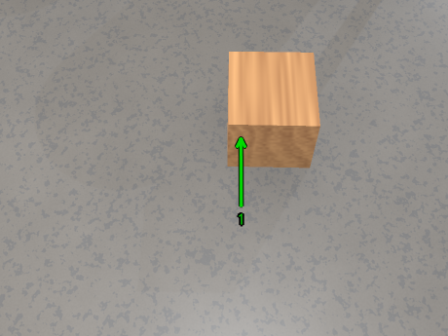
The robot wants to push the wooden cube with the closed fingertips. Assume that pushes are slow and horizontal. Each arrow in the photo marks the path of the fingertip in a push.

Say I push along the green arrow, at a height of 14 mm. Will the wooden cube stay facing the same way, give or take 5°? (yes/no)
no
